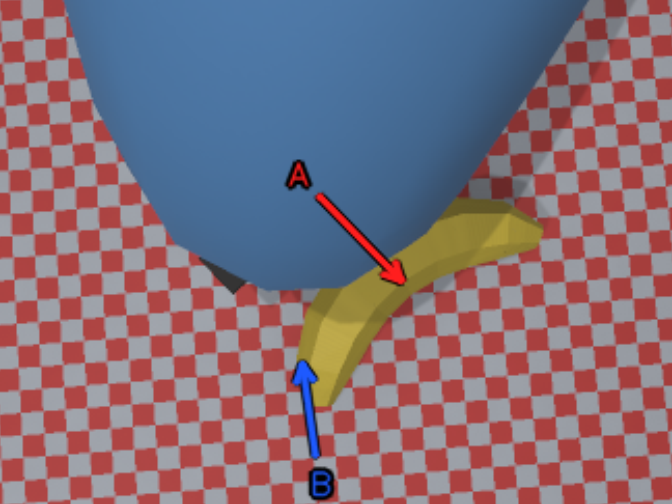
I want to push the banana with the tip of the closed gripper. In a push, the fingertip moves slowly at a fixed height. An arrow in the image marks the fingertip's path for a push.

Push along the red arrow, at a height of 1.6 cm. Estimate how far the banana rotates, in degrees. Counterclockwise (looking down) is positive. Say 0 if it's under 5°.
0
